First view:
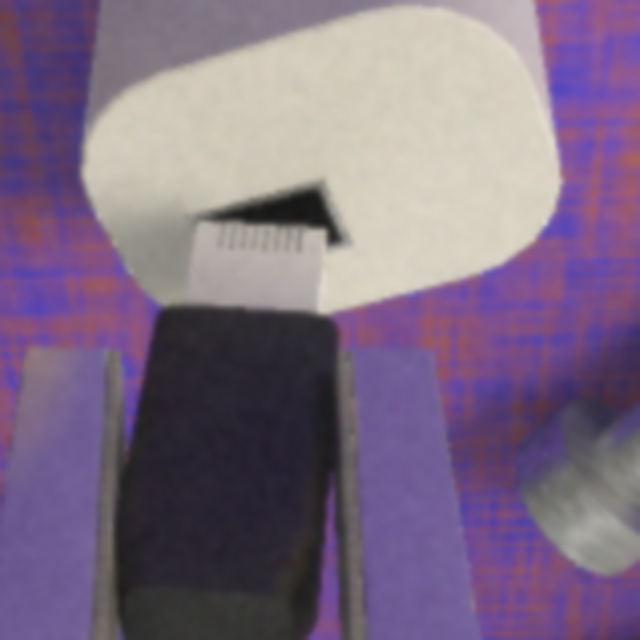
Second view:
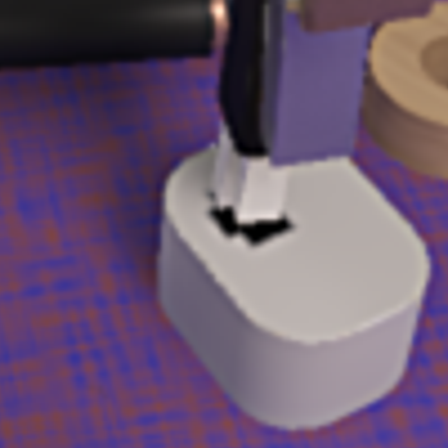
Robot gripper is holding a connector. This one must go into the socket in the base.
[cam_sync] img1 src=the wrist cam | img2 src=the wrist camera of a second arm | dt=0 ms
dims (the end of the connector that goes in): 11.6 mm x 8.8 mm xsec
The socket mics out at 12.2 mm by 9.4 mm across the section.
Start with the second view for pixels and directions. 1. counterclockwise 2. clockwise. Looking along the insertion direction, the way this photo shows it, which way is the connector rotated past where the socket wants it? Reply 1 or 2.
2

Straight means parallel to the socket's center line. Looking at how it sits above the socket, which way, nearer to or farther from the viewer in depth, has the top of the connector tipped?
Away from the viewer

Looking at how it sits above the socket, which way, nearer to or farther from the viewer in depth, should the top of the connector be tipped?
Toward the viewer

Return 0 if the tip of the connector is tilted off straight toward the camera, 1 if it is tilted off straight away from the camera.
0
